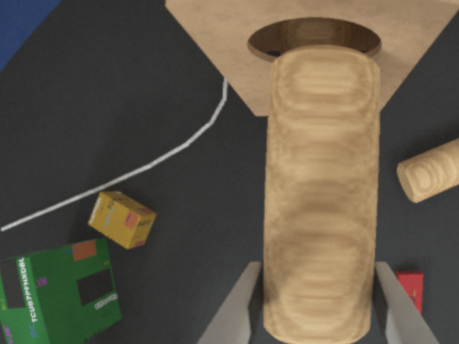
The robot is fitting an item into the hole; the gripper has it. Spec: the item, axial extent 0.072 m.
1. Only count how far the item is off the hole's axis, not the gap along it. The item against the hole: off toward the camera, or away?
away

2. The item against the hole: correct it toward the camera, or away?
toward the camera

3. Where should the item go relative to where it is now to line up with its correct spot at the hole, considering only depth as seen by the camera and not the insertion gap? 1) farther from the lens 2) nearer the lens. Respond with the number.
2

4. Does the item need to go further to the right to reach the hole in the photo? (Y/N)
N

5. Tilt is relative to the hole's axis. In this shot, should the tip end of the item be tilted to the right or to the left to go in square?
It should be tilted to the left.

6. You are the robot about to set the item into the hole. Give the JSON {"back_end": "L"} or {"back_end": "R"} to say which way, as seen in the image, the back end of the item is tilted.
{"back_end": "L"}

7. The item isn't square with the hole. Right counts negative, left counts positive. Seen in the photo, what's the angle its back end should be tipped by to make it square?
-2°
